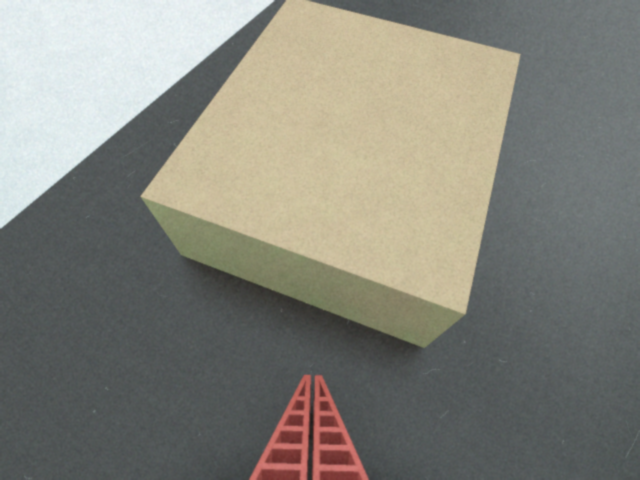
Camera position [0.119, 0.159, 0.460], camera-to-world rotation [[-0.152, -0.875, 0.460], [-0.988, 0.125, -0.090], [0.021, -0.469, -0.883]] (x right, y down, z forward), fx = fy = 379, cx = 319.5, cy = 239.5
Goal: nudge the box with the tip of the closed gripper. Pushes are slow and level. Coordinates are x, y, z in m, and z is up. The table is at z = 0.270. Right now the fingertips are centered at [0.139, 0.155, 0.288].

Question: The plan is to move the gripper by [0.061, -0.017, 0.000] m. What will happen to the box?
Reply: It slides along with almost no turn.
